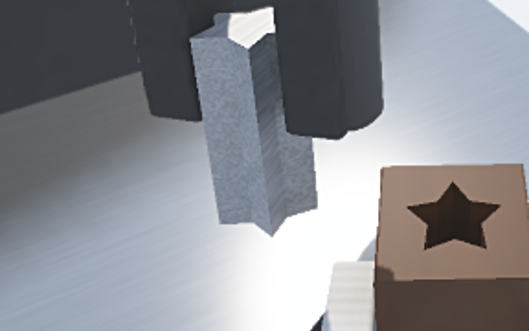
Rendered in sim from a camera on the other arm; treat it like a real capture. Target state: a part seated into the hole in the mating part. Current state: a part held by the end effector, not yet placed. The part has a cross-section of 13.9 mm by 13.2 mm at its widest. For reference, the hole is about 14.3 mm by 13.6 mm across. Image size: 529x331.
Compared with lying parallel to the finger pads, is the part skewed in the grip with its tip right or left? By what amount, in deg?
0°
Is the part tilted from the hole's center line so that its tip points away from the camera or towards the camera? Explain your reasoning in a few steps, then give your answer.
If it were straight, the part would be seen about 45° from end-on
It's seen about 55° from end-on
Its tail end leans 55 - 45 = 10° away from the camera, so its tip points towards the camera
Answer: Towards
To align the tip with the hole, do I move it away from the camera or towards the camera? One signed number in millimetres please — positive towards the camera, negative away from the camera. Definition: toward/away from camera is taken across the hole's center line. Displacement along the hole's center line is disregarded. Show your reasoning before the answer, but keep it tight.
Tip at (269, 207), hole at (454, 217)
Gap along the axis ≈ 1.3 mm
Pushed straight in, it lands at (270, 213)
Its miss has a component of 24.7 px away from the camera
Scale that way ≈ 5.03 px/mm
Offset = 24.7 / 5.03 = 4.9 mm
Answer: 4.9
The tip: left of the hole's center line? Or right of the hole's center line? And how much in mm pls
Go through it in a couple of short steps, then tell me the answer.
Tip at (269, 207), hole at (454, 217)
Gap along the axis ≈ 1.3 mm
Pushed straight in, it lands at (270, 213)
Its miss has a component of 182.9 px left
Scale that way ≈ 6.93 px/mm
Offset = 182.9 / 6.93 = 26.4 mm
Answer: 26.4 mm left
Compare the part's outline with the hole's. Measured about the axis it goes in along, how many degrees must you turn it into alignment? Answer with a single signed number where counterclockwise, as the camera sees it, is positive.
+23 degrees
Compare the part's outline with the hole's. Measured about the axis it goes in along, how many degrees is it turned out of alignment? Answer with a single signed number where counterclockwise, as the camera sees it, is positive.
-23 degrees
